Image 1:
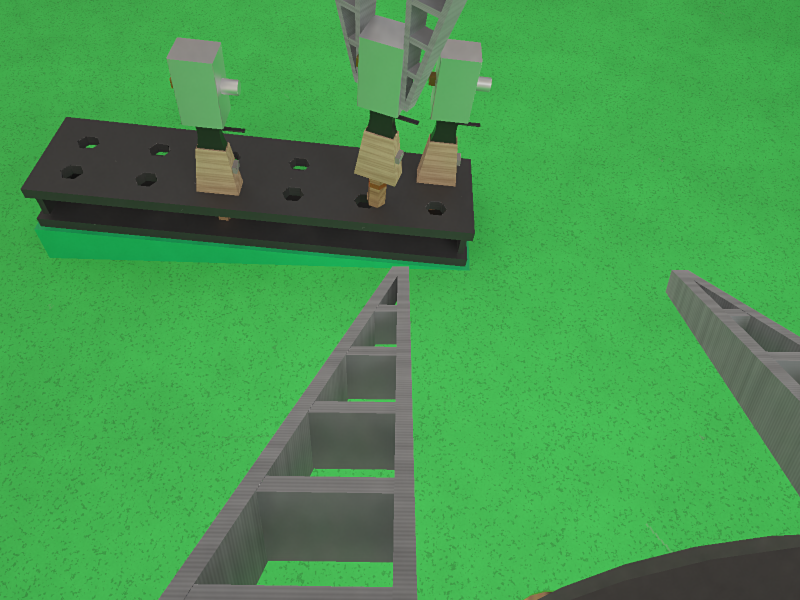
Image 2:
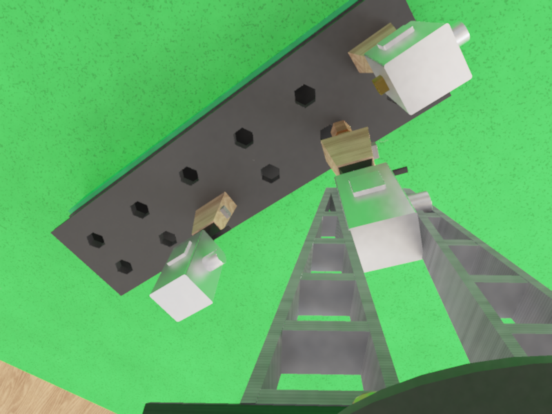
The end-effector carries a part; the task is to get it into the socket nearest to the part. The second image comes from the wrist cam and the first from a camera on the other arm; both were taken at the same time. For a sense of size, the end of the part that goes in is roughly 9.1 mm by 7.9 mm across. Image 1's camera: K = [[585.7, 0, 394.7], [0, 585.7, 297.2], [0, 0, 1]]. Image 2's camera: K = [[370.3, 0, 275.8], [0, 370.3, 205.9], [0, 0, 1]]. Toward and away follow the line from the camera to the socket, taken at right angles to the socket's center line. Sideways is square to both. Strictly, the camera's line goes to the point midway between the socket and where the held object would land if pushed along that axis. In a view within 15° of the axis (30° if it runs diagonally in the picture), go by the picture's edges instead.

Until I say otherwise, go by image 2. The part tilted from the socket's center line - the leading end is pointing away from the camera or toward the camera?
toward
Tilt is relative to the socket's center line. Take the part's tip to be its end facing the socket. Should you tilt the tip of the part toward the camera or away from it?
away
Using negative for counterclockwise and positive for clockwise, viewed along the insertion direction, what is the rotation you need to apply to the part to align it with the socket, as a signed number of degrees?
-17°
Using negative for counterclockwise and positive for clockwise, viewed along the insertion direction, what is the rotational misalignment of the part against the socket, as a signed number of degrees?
+17°
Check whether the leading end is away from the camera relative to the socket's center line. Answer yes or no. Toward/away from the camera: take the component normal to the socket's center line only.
no
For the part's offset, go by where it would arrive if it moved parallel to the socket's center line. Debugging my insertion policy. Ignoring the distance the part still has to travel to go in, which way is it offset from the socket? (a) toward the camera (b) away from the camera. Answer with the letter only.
a
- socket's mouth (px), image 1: [364, 201]
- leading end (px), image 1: [376, 201]
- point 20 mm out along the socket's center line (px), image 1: [367, 169]
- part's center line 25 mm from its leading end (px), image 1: [378, 163]
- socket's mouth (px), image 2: [330, 135]
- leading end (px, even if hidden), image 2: [340, 129]
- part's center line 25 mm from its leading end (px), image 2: [348, 149]
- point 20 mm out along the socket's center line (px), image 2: [334, 149]
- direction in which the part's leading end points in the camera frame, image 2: [0.01, -0.52, 0.86]
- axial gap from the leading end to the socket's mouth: 0.4 mm
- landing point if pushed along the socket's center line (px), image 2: [340, 128]
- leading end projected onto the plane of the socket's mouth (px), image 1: [376, 201]
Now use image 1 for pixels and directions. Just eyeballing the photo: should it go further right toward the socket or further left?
It should go further left.
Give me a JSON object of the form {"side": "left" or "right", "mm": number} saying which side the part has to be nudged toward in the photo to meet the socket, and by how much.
{"side": "left", "mm": 5.4}
